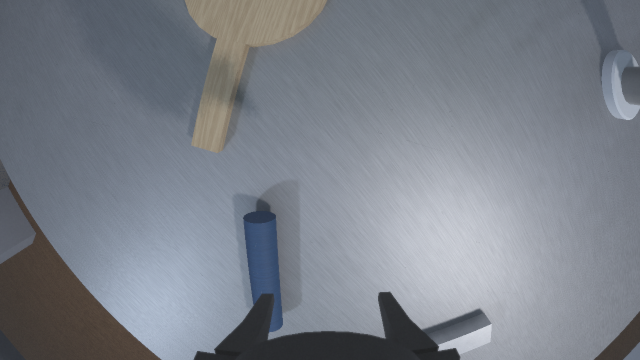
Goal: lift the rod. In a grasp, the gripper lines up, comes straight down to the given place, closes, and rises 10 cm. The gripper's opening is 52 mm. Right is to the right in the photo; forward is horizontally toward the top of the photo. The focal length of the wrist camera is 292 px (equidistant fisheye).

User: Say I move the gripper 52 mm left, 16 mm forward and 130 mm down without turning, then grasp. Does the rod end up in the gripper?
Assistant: No.

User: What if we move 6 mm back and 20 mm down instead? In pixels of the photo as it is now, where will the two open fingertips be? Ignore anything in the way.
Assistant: [279, 283] and [371, 282]

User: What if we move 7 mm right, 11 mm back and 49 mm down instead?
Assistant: [297, 265] and [375, 263]
